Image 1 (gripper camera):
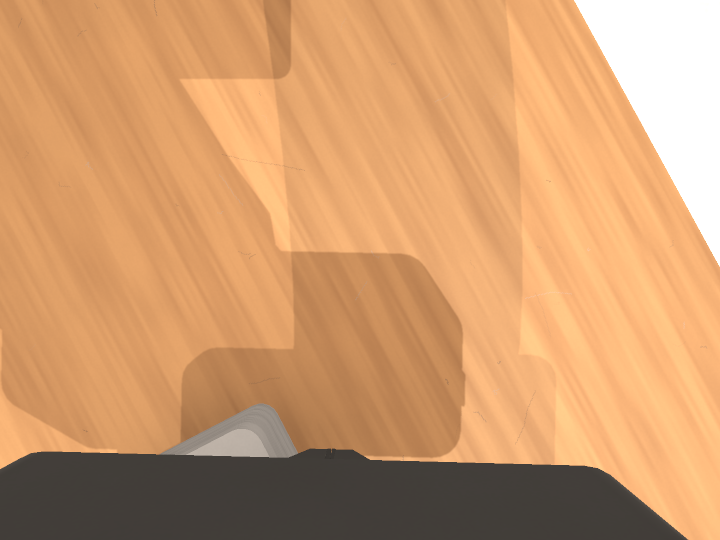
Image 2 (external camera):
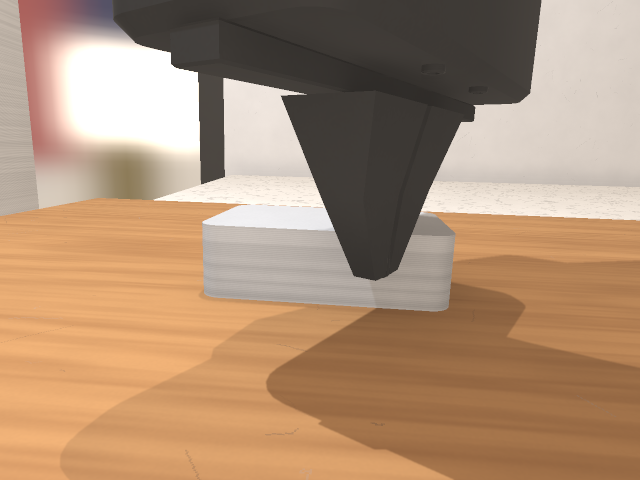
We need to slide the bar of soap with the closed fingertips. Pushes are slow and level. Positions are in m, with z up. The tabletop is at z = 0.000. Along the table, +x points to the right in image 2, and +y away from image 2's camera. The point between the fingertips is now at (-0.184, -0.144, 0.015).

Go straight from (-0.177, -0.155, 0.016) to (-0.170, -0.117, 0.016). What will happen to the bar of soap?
It slides, and turns counterclockwise by about 25° (seen from above).
